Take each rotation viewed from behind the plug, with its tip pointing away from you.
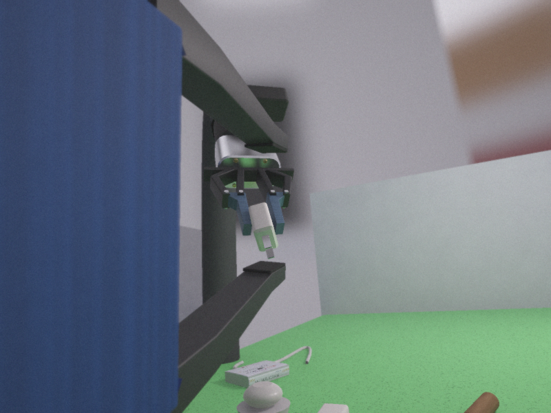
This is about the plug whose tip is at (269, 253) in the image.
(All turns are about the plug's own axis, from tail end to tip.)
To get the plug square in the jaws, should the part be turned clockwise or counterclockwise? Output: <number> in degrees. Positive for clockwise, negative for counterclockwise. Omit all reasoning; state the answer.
-18.4
